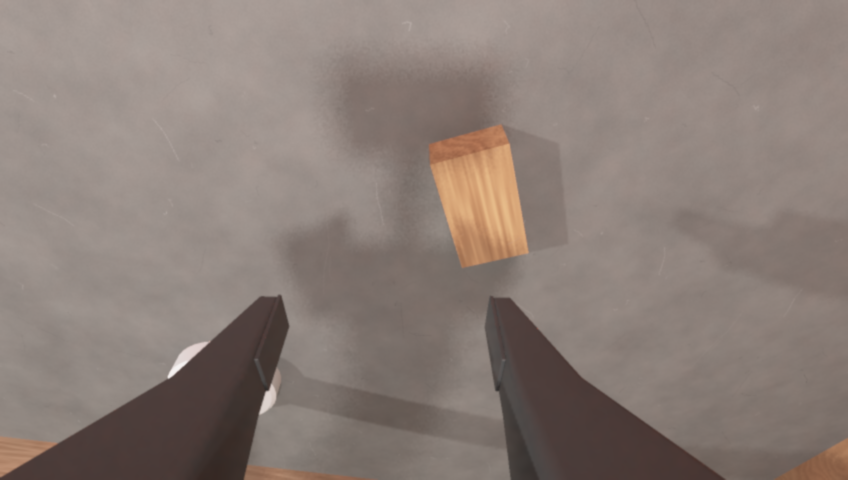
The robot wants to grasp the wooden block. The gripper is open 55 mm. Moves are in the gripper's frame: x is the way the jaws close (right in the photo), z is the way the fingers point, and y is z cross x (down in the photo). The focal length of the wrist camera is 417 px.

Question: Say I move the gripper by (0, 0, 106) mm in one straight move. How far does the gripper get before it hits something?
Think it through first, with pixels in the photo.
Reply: Path of the gripper's tip: (386, 311) to (399, 145)
Height above the table: 149 mm to 43 mm
Nothing is in the way.
Answer: All the way
